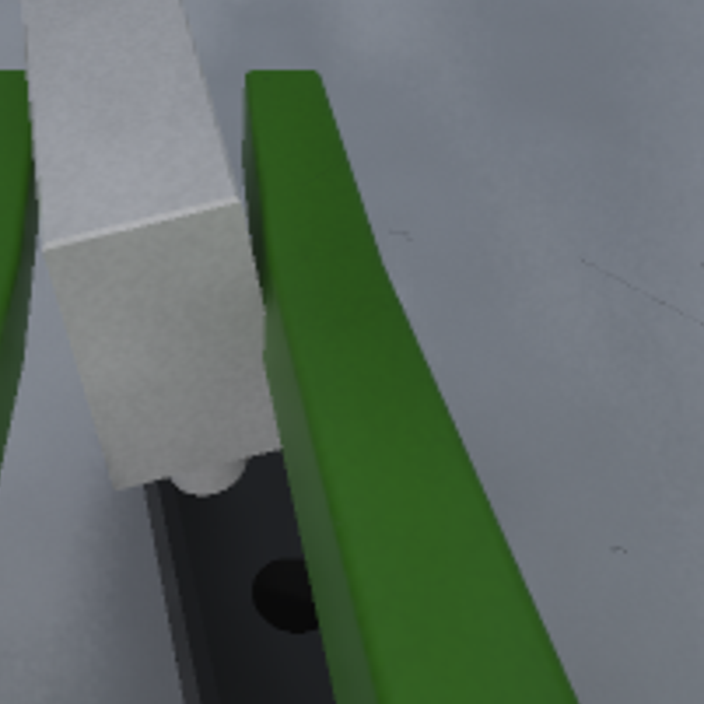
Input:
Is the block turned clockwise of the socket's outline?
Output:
Yes.
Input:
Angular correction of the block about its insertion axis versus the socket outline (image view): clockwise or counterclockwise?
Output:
counterclockwise
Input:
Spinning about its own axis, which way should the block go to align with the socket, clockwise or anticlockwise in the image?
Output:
It should go anticlockwise.
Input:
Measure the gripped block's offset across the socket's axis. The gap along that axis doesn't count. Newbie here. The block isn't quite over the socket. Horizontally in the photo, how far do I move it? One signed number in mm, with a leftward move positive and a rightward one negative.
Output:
-8.9 mm
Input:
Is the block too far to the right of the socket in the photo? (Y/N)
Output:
N
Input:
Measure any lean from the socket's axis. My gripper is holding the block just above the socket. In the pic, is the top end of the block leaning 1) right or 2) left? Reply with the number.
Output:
2
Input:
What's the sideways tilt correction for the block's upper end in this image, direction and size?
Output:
Right, 11°
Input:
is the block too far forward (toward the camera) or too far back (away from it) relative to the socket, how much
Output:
too far back, 2.1 mm
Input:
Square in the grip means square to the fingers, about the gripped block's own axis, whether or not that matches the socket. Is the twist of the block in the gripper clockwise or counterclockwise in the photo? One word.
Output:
counterclockwise
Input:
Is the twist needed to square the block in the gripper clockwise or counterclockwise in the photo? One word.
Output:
clockwise
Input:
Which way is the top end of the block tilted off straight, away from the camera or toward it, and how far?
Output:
Toward the camera, 4 degrees
